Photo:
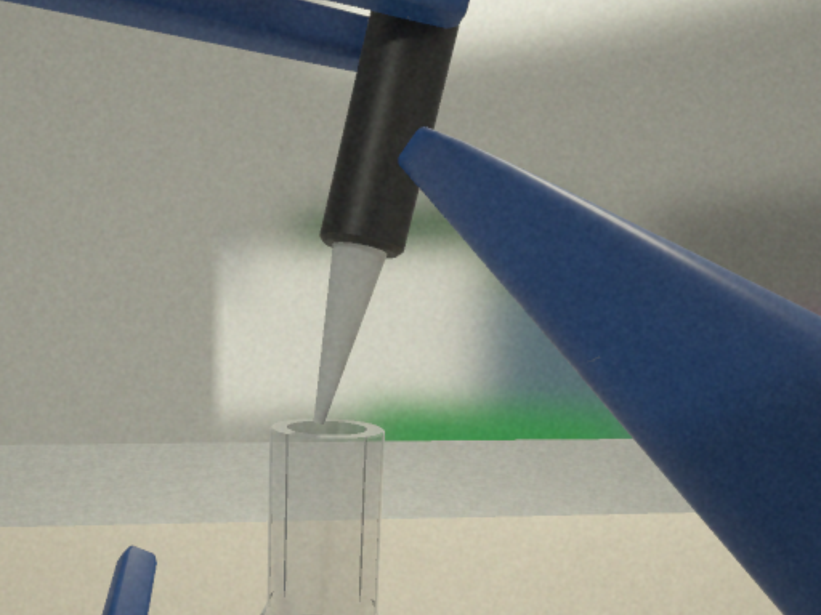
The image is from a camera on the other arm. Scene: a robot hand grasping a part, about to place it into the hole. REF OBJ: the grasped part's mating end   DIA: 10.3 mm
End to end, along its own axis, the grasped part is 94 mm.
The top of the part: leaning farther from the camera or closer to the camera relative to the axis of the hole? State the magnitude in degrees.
Farther, 3°
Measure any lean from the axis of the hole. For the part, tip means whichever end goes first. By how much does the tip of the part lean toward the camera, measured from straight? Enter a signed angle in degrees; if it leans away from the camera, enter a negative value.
3°
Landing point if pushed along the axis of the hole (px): (318, 425)
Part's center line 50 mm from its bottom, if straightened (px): (325, 155)
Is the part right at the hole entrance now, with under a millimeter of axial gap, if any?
Yes
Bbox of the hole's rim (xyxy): [287, 420, 367, 435]
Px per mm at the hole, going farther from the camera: 0.9
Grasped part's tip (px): (318, 423)
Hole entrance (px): (326, 427)
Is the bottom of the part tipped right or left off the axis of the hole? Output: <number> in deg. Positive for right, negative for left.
-12
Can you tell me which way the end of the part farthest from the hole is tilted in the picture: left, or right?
Right
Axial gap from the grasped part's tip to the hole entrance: 0.4 mm
